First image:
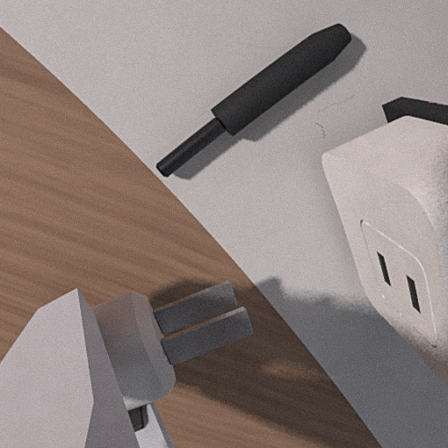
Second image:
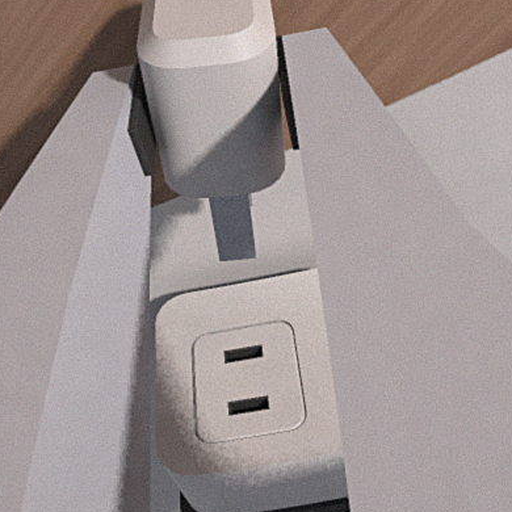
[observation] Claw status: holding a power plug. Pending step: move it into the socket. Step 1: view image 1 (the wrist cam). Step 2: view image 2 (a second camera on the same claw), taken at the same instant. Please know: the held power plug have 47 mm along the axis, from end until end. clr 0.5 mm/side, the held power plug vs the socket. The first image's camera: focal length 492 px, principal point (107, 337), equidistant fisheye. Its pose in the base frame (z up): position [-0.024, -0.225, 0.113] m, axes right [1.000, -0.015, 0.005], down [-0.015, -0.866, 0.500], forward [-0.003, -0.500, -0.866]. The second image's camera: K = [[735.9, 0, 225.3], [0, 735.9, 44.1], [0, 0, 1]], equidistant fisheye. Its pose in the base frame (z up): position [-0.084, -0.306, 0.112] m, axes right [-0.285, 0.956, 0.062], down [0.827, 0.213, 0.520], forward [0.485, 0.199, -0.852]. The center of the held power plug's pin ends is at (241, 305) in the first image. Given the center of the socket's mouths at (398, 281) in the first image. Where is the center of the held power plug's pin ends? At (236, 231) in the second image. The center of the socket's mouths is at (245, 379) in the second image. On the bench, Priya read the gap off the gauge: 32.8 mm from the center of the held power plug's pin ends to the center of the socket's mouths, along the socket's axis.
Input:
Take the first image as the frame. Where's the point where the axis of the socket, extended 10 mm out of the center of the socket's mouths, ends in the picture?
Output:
(359, 301)

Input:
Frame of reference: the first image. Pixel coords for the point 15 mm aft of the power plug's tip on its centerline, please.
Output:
(177, 330)

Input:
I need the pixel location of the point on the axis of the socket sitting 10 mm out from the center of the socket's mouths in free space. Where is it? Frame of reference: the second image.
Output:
(235, 352)

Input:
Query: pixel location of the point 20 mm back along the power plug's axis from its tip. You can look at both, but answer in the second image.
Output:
(224, 147)

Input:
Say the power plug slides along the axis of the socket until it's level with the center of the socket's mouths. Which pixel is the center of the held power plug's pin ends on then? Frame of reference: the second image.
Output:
(268, 334)

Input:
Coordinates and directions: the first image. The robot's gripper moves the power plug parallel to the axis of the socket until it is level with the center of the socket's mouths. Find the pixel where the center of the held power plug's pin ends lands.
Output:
(370, 241)

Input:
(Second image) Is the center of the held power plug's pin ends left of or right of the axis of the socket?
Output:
Right

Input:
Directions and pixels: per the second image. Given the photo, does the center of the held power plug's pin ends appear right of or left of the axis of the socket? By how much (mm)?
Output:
7 mm right

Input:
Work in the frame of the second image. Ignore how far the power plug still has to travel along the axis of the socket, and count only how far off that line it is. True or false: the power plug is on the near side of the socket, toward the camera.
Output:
False

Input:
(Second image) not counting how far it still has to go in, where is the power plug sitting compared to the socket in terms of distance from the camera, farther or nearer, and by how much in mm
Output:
farther, 9 mm

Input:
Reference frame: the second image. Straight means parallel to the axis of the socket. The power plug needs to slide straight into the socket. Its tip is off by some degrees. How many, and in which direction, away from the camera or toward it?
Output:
2 degrees, away from the camera.

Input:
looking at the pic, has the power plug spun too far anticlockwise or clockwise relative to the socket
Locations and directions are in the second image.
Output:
clockwise

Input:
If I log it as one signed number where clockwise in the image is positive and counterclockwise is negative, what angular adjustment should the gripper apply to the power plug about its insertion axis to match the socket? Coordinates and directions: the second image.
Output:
-2°

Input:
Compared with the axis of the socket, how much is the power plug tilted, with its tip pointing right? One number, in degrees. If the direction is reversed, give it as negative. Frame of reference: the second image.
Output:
-6

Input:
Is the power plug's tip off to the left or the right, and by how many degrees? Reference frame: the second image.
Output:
The left, 6°

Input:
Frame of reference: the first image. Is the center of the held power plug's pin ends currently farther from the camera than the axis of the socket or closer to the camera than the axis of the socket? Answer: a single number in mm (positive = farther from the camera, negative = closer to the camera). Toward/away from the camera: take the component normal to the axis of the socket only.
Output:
6

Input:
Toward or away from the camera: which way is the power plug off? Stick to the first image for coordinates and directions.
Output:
Away from the camera

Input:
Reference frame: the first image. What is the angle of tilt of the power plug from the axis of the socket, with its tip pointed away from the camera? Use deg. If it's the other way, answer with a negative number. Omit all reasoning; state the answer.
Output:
4

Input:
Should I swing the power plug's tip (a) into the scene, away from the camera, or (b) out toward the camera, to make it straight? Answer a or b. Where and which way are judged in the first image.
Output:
b
